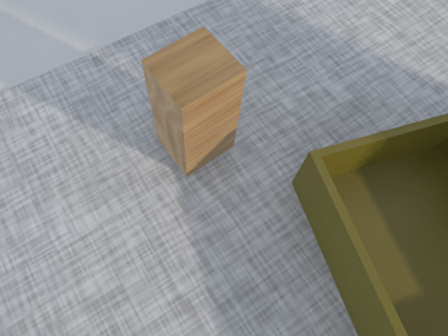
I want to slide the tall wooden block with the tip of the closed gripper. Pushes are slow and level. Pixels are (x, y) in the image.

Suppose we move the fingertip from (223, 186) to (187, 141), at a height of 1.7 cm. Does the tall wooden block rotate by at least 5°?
Yes
